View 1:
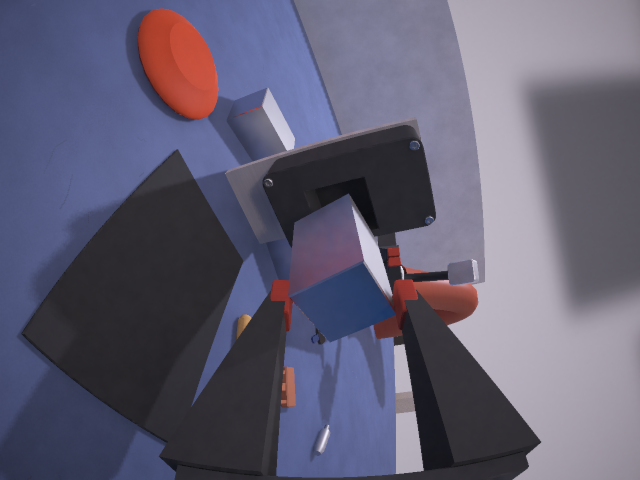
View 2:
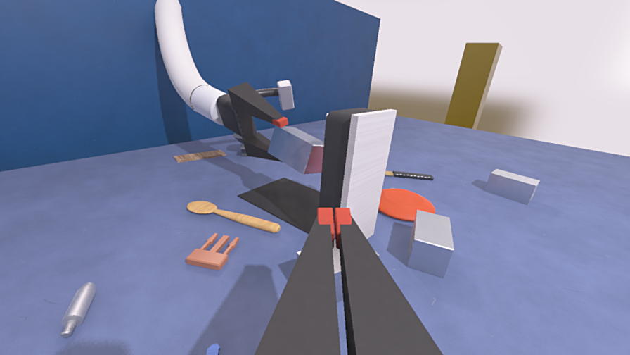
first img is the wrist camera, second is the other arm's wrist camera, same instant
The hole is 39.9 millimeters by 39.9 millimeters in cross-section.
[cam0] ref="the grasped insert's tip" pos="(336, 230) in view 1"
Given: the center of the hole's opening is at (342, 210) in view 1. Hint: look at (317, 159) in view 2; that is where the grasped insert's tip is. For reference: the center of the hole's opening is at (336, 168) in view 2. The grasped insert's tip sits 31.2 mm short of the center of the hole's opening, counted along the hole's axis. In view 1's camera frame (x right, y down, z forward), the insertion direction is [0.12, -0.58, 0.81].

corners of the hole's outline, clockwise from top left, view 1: (304, 192), (363, 177), (378, 229), (323, 240)
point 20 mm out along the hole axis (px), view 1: (340, 226)
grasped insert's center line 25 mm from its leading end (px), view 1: (339, 255)
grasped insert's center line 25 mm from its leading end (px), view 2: (302, 151)
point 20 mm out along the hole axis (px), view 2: (322, 163)
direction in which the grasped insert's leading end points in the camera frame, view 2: [0.72, 0.45, -0.52]
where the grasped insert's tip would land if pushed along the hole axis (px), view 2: (339, 167)
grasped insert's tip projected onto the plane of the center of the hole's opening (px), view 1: (340, 205)

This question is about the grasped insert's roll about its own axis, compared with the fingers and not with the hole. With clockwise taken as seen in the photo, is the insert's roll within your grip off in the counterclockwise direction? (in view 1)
Yes

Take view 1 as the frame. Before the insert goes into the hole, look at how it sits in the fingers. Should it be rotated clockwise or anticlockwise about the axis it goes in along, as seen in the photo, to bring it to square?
It should be rotated clockwise.

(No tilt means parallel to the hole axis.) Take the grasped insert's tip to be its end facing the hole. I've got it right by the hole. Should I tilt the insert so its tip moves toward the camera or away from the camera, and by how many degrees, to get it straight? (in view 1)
Tip toward the camera, 4°

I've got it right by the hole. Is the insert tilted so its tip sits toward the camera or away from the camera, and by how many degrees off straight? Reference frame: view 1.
Tip away from the camera, 4°

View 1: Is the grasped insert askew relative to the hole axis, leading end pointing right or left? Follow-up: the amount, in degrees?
8 degrees left

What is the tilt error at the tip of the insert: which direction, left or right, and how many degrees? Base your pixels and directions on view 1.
Left, 8°

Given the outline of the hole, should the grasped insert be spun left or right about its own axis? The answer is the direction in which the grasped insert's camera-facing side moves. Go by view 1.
right

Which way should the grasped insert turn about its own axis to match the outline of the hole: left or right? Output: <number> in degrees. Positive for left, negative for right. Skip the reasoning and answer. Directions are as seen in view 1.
-12

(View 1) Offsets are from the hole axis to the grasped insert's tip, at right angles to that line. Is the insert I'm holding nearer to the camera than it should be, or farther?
It's nearer than it should be.

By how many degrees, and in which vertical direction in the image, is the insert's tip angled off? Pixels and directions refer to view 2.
8° down
